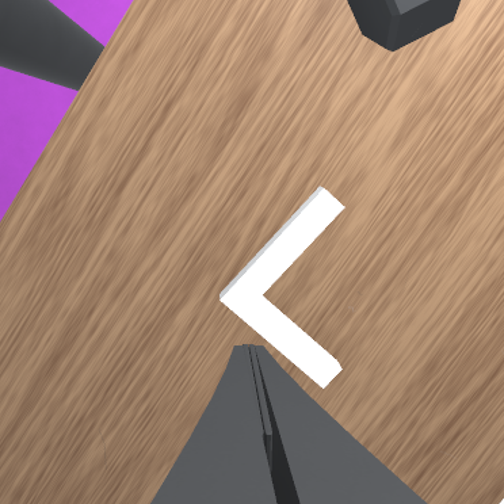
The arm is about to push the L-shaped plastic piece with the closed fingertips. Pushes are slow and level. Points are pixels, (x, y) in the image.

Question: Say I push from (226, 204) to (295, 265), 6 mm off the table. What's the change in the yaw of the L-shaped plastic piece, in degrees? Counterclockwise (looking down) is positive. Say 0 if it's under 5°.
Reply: -16
